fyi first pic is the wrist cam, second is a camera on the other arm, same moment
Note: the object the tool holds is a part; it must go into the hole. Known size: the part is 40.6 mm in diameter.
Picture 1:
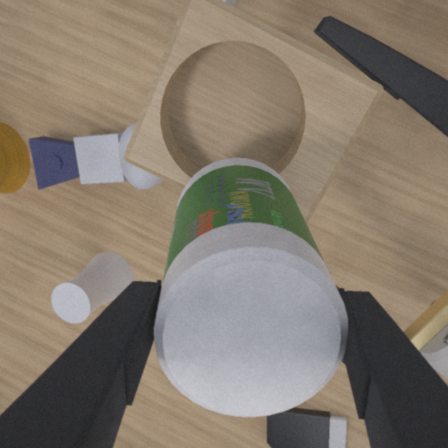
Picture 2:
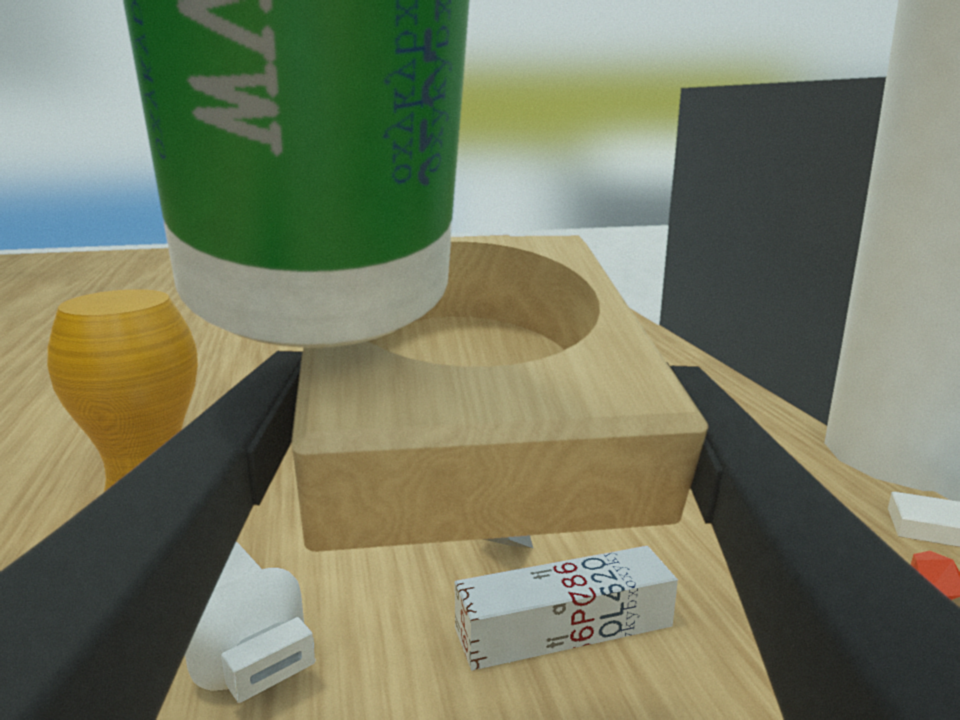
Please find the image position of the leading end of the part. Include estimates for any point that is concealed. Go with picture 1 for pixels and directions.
(235, 216)
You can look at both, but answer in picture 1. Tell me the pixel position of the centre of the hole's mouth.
(232, 120)
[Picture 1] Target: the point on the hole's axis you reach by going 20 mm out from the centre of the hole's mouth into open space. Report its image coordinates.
(229, 130)
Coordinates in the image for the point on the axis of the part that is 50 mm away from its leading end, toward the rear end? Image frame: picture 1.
(243, 274)
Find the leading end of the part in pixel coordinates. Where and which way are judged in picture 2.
(317, 279)
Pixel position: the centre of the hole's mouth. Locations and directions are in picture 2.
(468, 294)
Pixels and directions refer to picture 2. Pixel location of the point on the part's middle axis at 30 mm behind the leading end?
(307, 79)
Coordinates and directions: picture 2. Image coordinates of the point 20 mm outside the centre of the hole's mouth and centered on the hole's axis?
(473, 190)
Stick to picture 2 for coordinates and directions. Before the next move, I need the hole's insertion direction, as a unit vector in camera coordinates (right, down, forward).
[-0.05, 0.84, 0.54]
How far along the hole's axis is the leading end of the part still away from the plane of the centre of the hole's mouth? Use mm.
11 mm
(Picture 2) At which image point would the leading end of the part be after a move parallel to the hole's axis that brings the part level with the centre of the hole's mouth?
(322, 339)
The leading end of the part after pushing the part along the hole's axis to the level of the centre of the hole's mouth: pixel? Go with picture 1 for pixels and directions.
(236, 206)
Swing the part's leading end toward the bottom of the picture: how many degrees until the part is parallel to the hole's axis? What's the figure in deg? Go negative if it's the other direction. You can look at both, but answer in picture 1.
0
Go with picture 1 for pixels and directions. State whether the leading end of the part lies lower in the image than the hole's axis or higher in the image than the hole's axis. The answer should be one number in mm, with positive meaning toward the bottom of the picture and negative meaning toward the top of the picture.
30
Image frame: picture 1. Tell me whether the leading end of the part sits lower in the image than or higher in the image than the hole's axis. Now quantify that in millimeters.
lower, 30 mm
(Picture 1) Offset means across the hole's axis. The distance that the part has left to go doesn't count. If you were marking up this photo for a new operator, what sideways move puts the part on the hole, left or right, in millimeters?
Left, 2 mm
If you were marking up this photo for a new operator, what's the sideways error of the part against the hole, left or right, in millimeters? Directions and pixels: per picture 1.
Right, 2 mm
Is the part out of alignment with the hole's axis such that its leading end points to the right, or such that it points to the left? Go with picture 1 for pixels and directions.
left
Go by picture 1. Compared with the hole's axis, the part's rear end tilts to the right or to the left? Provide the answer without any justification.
right
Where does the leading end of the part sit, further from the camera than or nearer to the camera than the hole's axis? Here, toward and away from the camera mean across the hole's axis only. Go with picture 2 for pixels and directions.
nearer
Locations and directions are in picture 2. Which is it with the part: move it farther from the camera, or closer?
Move it farther from the camera, 16 mm.
